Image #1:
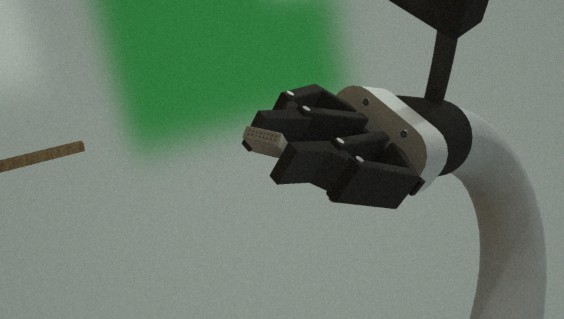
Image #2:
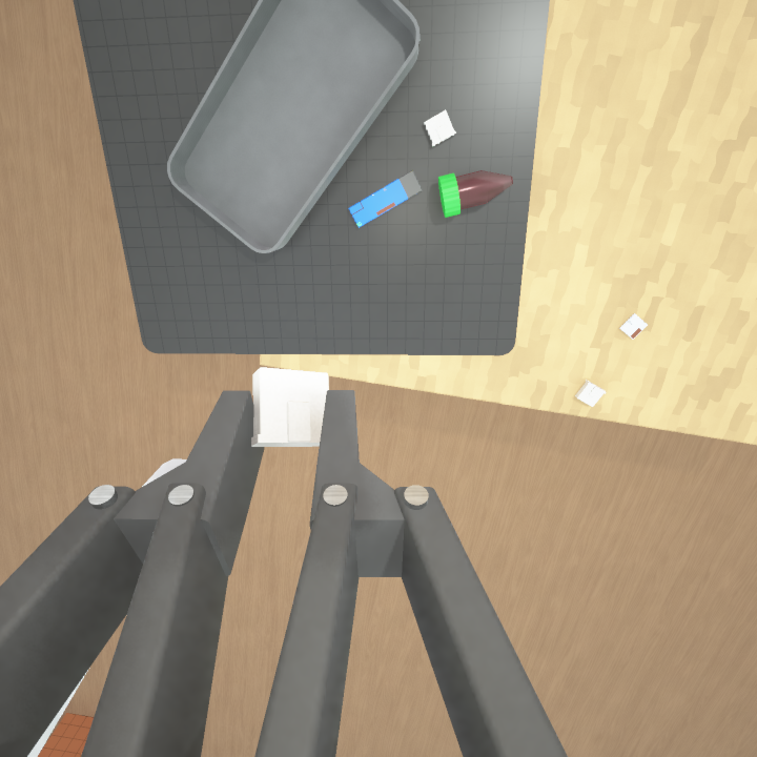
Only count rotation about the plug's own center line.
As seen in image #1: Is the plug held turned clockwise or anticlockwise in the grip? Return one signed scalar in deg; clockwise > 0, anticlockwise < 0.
-32
